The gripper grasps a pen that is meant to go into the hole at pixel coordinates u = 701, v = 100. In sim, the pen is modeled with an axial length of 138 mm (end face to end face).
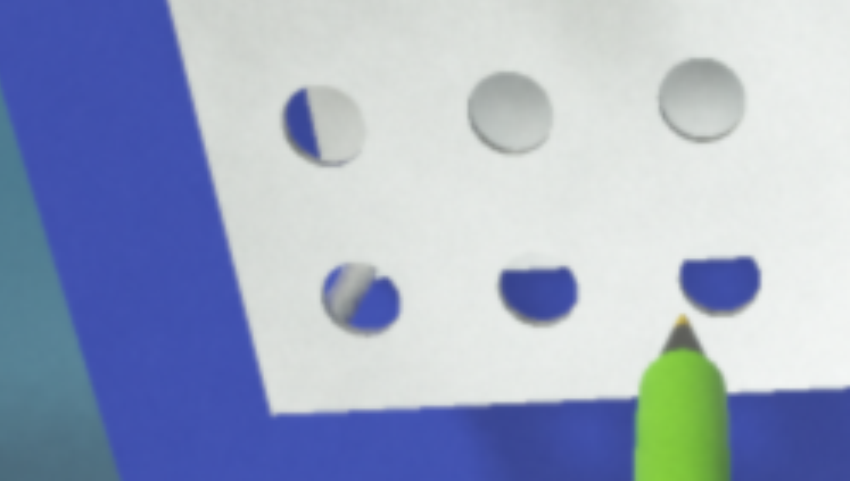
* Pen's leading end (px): (682,317)
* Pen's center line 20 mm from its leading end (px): (682,391)
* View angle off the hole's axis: 20 deg
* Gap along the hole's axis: 28.9 mm
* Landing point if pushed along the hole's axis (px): (703,218)
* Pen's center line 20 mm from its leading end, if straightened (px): (665,398)
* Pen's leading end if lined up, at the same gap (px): (680,189)
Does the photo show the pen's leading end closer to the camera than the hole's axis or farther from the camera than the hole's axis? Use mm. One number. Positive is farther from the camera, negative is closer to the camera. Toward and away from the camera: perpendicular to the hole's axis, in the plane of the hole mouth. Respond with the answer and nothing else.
15.4
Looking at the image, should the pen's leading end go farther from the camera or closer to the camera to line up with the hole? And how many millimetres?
15.4 mm closer
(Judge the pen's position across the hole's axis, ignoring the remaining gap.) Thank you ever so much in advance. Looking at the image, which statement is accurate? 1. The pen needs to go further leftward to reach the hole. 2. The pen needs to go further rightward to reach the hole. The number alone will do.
1
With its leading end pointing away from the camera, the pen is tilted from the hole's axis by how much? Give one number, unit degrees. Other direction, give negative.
4
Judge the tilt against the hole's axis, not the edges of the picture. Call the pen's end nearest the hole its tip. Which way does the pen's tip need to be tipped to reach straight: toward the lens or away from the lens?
Toward the lens, by 4°.
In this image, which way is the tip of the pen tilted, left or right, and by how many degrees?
Left, 5 degrees
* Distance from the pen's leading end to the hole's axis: 15.8 mm
